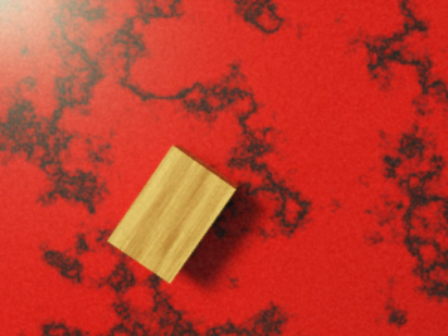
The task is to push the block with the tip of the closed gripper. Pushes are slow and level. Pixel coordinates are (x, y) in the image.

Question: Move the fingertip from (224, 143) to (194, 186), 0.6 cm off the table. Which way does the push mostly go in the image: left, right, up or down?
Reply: down

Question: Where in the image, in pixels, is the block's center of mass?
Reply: (175, 212)

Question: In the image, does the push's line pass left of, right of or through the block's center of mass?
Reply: Through it

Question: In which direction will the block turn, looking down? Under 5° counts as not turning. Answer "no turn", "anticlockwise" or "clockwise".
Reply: no turn
